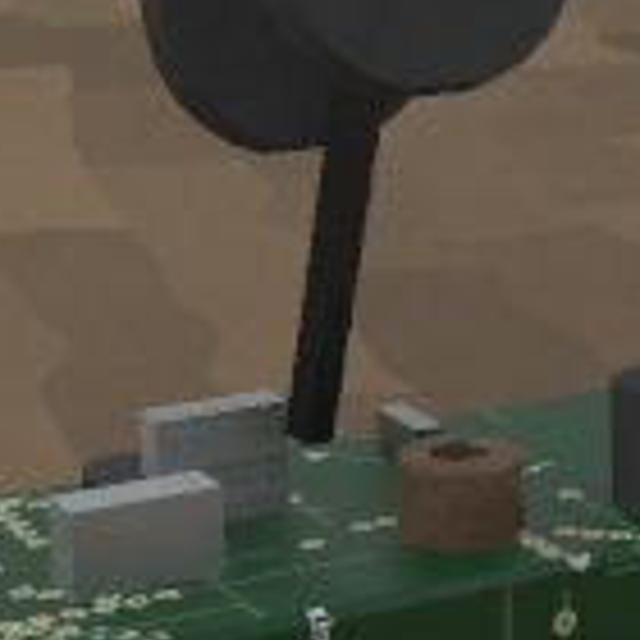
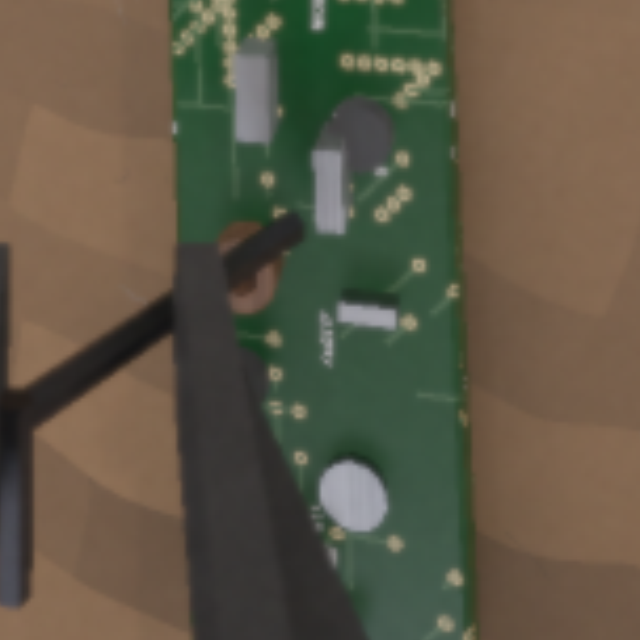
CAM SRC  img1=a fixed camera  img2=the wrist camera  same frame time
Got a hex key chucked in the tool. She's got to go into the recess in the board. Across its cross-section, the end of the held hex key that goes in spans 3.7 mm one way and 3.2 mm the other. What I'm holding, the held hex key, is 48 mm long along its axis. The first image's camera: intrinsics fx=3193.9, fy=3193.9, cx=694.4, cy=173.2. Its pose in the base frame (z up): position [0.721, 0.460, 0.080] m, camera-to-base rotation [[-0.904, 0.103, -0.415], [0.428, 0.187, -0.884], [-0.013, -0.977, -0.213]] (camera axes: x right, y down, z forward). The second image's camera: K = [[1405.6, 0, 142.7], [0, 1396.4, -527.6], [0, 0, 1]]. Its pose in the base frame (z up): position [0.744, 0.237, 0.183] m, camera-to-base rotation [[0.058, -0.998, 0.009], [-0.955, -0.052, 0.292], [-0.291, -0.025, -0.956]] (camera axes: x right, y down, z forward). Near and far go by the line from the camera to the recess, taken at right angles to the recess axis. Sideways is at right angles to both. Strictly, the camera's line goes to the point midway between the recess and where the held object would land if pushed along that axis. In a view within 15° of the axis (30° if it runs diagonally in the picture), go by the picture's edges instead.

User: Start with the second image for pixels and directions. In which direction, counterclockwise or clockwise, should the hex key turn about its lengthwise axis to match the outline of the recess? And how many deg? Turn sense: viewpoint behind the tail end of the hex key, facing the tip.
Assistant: Unclear from this view: probably between 15° clockwise and 15° counterclockwise. I'd look again from closer, or from another side.

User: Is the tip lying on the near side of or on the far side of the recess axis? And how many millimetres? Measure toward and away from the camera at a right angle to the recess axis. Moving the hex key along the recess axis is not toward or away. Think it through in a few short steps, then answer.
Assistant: The second image: tip at [295, 225], recess at [239, 279]
The first image: tip at [309, 431], recess at [458, 450]
Let g be the gap along the axis, d the offset away from the second image's camera, and s the offset to the right in the second image
s ≈ 3.6 mm
In the second image it looks -8.0 mm out along the axis: 0.52 g + 0.86 d - 0.02 s = -8.0
In the first image it looks 1.6 mm out along the axis: 0.96 g + 0.01 d + 0.29 s = 1.6
Solving: g = 0.7 mm, d = -9.6 mm
Answer: Near side, 9.6 mm

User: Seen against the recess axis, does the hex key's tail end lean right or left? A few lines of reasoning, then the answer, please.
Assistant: Tip at [295, 225]
30 mm back along its center line: [128, 340]
If it were straight, that would be at [237, 375]
The difference has a component of 116.4 px left
At about 10.54 px/mm, that's 116.4 / 10.54 = 11.0 mm
Its tail end leans asin(11.0 / 30) = 22° that way, so its tip points right
Answer: Left

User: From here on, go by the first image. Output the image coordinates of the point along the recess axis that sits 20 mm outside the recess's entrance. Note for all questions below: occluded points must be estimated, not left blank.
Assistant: [449, 154]

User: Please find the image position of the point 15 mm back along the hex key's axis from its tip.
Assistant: [336, 249]

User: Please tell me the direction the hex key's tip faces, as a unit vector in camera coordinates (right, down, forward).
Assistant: [-0.18, 0.83, 0.54]

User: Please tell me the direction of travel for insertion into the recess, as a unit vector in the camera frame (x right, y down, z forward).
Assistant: [0.01, 0.98, 0.21]

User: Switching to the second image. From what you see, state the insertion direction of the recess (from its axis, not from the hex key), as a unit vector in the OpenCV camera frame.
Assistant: [0.29, 0.03, 0.96]

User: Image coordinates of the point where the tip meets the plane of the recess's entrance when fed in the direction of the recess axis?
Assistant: [296, 222]

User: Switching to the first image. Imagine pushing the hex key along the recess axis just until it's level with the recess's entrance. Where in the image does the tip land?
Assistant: [310, 442]
